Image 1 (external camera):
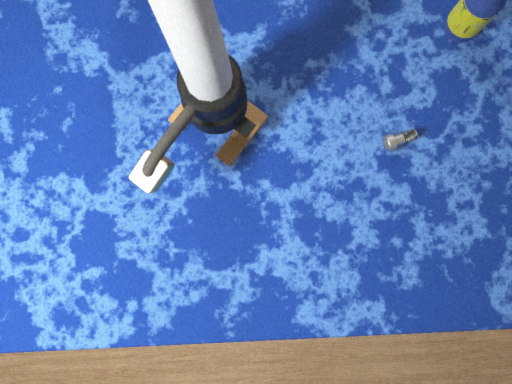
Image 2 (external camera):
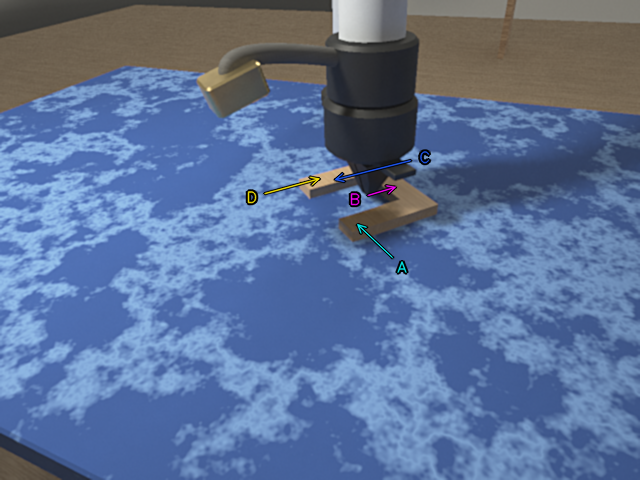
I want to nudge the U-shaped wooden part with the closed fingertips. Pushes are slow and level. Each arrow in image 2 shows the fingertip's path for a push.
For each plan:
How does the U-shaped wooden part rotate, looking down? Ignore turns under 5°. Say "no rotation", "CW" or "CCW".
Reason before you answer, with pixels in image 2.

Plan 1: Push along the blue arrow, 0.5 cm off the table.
Center of mass: (371, 193)
Path: (410, 160) to (335, 179)
Looking along the push, its line passes 4.3 cm right of the center of mass.
Pushing on the right turns it counterclockwise.
Answer: CCW
